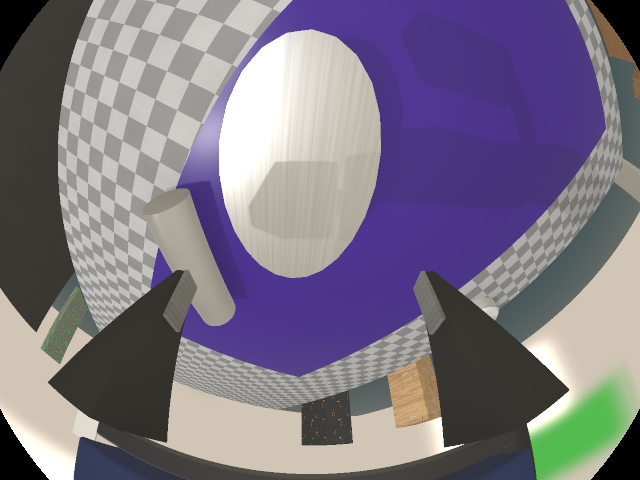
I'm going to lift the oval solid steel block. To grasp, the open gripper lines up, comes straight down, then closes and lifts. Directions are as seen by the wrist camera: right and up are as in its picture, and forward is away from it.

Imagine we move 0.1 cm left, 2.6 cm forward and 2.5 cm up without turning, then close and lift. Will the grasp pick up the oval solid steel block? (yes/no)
no

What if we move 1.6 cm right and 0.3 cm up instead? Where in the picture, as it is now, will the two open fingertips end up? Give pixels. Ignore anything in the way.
[226, 272] and [448, 269]

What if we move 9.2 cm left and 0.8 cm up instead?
[84, 253] and [199, 260]
